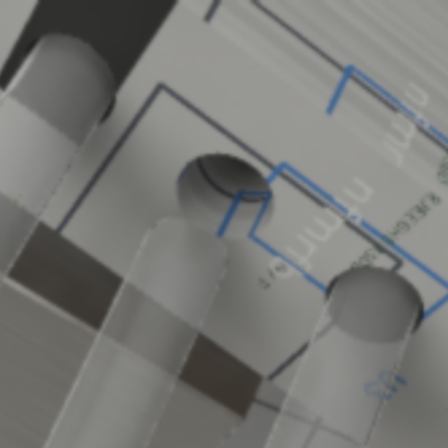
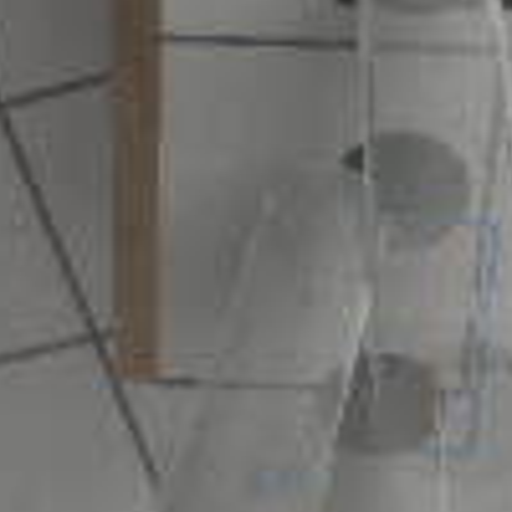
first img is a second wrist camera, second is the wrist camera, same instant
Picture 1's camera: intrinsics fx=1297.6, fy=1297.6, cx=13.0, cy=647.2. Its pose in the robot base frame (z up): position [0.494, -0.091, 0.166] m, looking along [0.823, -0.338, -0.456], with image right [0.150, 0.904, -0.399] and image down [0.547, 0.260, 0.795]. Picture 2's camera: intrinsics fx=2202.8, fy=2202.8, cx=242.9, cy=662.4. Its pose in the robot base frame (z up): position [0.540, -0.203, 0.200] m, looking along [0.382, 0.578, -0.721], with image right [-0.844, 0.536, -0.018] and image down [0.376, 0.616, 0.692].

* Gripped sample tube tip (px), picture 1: (189, 244)
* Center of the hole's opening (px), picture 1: (224, 197)
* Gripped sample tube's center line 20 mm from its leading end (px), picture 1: (114, 406)
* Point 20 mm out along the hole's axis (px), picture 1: (153, 336)
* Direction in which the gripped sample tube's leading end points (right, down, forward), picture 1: [0.40, -0.87, 0.28]
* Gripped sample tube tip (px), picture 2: (327, 211)
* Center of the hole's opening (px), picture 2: (400, 194)
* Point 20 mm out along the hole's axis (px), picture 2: (410, 361)
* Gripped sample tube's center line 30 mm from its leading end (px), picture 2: (245, 499)
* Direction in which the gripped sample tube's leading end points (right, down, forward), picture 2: [0.19, -0.72, 0.66]
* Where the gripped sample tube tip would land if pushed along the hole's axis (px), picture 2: (327, 191)
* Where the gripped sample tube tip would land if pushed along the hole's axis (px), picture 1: (198, 228)
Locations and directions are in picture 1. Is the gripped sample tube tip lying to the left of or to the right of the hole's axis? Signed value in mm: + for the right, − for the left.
-1.0
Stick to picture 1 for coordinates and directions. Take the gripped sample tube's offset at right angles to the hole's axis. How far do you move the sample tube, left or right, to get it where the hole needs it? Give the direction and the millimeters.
1.0 mm right
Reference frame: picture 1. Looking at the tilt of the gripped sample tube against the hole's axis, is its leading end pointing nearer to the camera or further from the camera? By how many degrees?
Nearer, 10.6 degrees
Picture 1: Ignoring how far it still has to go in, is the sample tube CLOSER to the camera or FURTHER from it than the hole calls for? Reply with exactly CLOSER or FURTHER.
FURTHER
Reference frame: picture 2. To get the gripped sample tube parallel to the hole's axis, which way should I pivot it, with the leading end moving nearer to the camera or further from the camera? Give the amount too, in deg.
Further, 2.9 degrees
